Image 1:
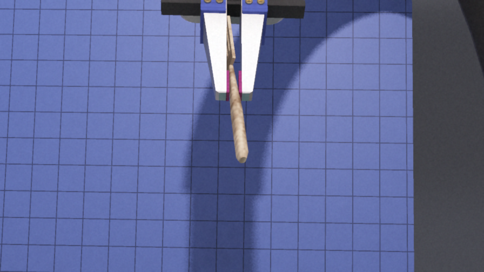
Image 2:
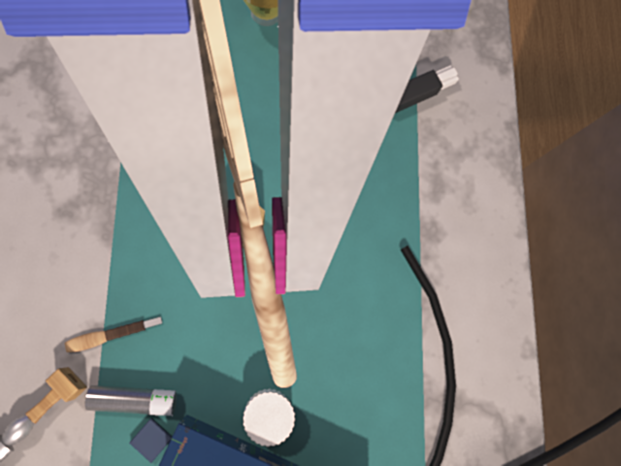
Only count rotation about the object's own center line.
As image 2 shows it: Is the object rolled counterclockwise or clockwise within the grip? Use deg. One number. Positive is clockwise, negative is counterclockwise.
-12.1
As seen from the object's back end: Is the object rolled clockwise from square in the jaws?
No
